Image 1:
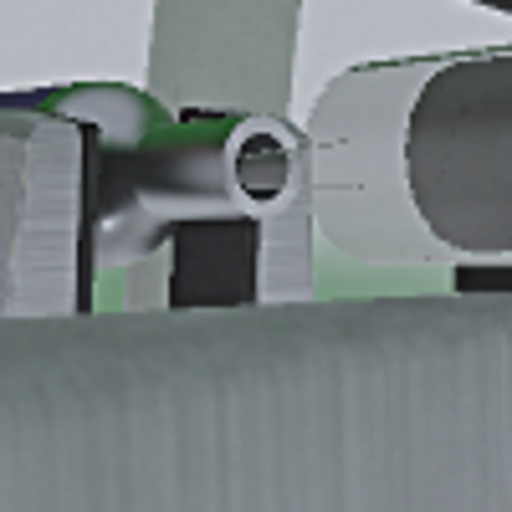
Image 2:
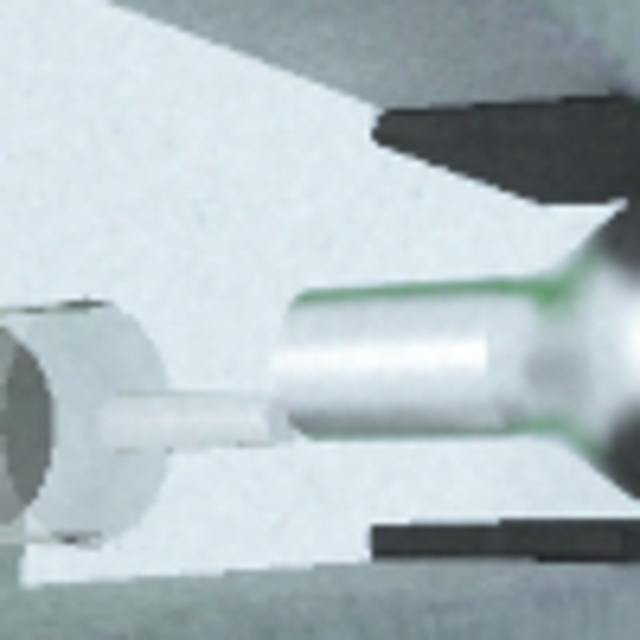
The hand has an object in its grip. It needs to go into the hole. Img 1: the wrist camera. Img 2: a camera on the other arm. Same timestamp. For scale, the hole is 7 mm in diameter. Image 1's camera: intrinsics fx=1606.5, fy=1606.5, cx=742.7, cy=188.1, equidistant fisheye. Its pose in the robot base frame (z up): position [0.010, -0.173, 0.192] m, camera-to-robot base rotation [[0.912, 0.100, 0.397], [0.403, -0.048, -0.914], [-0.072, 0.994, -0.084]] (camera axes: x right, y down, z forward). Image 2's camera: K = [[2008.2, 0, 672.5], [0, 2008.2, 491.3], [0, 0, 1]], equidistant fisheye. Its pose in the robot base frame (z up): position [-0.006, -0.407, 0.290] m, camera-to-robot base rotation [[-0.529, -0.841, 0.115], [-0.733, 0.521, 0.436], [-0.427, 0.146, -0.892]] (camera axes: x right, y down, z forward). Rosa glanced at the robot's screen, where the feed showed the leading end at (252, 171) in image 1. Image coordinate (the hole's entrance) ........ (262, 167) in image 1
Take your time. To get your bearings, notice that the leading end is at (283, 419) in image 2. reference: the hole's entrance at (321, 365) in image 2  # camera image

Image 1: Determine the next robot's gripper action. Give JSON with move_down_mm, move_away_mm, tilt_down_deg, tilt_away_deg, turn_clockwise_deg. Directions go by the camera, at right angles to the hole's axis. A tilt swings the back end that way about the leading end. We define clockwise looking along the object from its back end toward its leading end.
{"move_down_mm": -0.4, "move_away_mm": 3.6, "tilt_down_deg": 1, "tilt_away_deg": 0, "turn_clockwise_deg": 0}
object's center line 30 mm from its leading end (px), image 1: (468, 156)
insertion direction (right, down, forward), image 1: [-0.82, 0.02, 0.57]
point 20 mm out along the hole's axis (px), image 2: (105, 375)
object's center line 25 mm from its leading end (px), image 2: (30, 424)
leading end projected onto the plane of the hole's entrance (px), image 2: (316, 418)
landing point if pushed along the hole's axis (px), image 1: (235, 172)
